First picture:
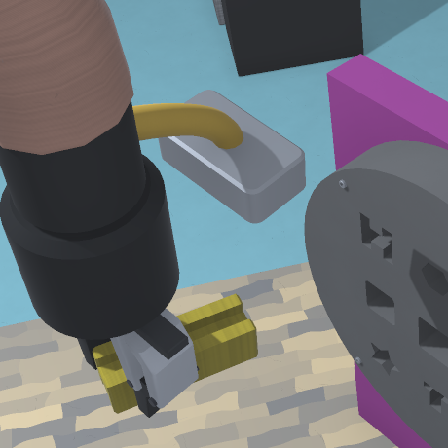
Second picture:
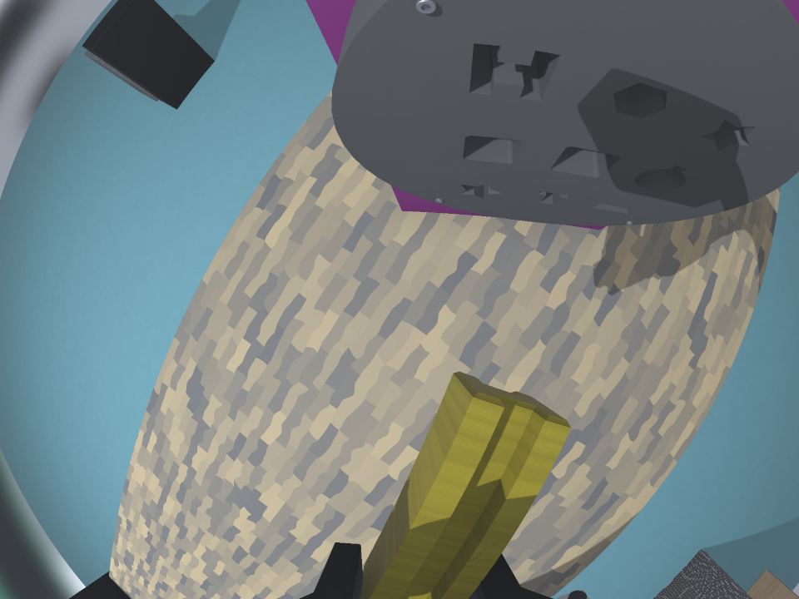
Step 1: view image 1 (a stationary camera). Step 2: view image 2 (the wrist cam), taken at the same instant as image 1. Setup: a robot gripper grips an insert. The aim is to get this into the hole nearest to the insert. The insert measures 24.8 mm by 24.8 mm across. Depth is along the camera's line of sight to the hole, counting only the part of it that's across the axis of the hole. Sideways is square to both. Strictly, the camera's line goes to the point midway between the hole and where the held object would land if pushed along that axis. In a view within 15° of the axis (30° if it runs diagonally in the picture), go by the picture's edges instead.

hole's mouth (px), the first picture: (376, 238)
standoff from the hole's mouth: 92.8 mm
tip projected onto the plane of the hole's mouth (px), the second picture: (515, 63)
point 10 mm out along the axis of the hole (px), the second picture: (513, 98)

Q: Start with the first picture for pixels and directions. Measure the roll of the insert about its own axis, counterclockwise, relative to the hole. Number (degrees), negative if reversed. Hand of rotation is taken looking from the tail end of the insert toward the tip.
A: -7.3
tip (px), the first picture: (248, 324)

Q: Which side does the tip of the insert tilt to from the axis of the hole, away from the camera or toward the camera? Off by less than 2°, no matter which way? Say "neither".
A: toward
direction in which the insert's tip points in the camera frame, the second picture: [0.36, -0.93, 0.02]
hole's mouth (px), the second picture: (511, 74)
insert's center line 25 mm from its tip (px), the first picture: (202, 342)
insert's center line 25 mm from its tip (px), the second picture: (468, 481)

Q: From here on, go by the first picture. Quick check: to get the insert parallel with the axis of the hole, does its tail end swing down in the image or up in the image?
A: down

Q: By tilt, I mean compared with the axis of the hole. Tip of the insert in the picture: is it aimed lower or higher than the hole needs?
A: lower
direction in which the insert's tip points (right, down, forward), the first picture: [0.87, -0.32, 0.38]

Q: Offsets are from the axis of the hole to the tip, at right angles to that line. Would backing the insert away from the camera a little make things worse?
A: No

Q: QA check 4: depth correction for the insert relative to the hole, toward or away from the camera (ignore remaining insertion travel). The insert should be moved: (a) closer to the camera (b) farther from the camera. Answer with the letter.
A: b
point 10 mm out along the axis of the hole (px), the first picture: (363, 247)
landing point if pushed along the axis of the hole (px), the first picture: (376, 232)
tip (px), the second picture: (509, 394)
